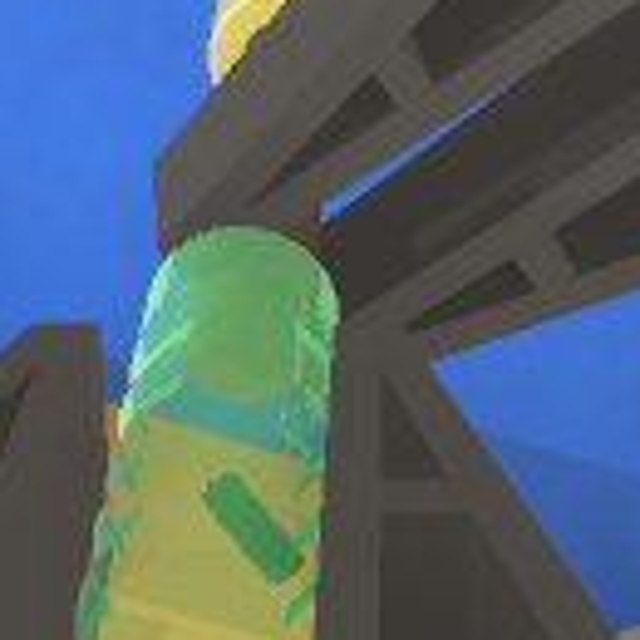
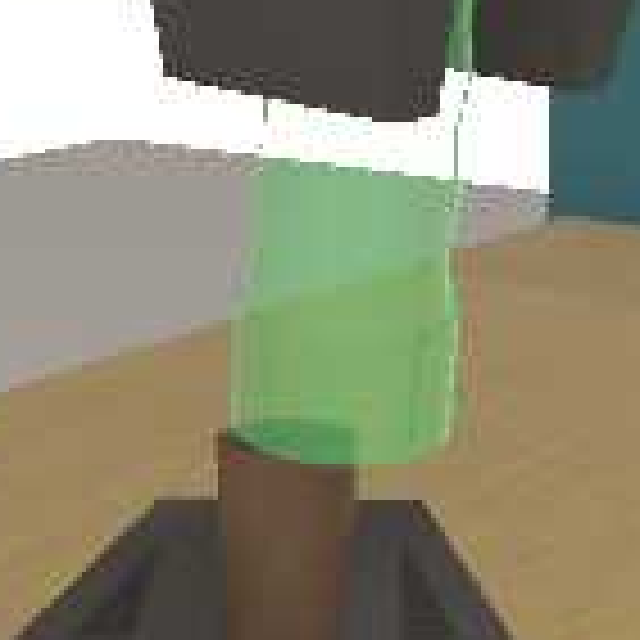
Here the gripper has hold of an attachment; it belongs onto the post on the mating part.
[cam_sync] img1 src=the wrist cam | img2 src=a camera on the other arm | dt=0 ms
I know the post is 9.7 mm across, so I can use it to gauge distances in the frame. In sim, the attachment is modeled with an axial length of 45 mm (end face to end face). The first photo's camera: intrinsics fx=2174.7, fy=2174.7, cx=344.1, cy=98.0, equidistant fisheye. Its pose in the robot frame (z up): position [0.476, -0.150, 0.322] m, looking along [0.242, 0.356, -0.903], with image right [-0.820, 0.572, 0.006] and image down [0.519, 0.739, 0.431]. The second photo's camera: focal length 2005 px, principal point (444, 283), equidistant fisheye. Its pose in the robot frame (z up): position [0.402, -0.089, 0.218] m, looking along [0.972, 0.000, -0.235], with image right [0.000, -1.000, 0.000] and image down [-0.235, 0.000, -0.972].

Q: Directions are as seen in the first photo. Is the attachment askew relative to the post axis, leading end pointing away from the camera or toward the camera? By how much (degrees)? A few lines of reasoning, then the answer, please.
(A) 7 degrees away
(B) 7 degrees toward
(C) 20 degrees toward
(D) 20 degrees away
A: If it were straight, the attachment would be seen about 34° from end-on
It's seen about 27° from end-on
Its rear end leans 34 - 27 = 7° toward the camera, so its leading end points away from the camera
Answer: A
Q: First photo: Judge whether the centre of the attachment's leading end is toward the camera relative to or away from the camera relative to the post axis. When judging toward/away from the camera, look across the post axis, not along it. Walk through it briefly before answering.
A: The first photo: leading end at (242, 311), post at (243, 354)
The second photo: leading end at (339, 431), post at (285, 435)
Let g be the gap along the axis, d the offset away from the first photo's camera, and s the offset to the right in the first photo
s ≈ -0.6 mm
In the first photo it looks -3.3 mm out along the axis: 0.57 g + 0.82 d = -3.3
In the second photo it looks 0.2 mm out along the axis: 0.97 g + 0.18 d - 0.16 s = 0.2
Solving: g = 1.0 mm, d = -4.7 mm
Answer: Toward
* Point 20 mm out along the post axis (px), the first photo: (218, 511)
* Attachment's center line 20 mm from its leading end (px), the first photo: (225, 438)
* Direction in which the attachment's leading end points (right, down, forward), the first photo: [0.02, -0.35, 0.94]
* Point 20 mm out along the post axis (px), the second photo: (282, 150)
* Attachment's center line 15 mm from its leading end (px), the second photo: (354, 218)
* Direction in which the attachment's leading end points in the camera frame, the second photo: [-0.08, 0.96, 0.26]
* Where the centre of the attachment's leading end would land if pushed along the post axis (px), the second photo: (339, 446)
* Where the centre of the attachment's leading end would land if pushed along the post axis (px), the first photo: (244, 304)
